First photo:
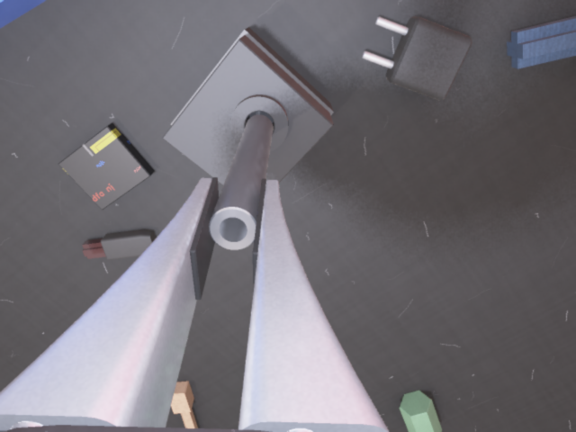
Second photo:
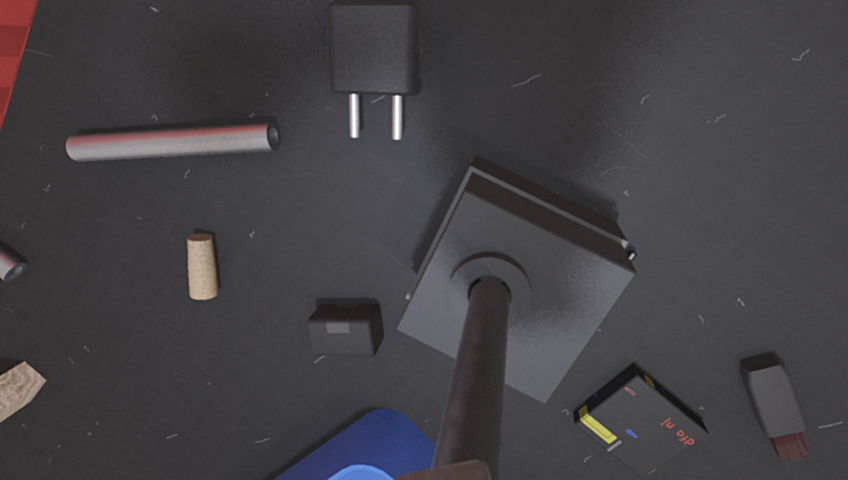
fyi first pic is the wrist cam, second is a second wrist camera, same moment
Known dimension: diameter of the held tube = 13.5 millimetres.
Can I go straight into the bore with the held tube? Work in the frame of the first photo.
Yes. It's lined up and straight, so push it straight in.
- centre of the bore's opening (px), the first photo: (259, 126)
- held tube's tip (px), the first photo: (259, 128)
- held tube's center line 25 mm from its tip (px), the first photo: (255, 142)
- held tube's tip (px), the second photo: (489, 297)
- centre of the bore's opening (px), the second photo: (489, 295)
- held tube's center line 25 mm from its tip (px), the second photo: (484, 334)
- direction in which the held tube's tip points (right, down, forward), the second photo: [0.20, -0.32, 0.93]
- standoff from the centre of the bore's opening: 2.2 mm
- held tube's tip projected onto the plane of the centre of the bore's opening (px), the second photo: (490, 295)
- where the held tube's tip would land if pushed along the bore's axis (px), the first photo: (259, 126)
